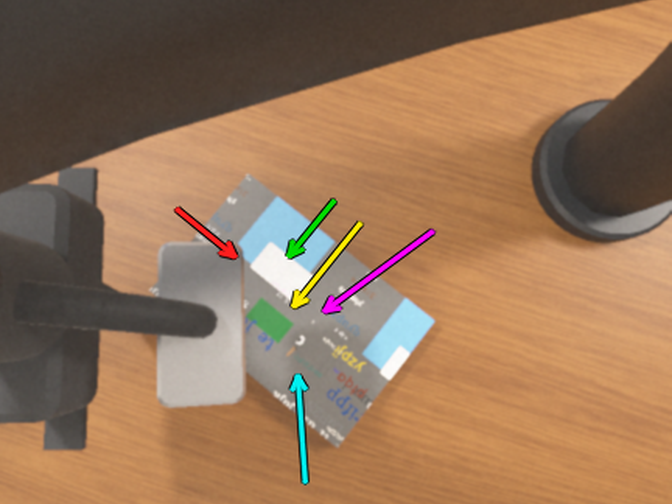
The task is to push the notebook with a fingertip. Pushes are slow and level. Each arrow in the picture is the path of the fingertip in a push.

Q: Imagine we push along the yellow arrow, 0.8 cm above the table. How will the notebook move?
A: It slides along with almost no turn.
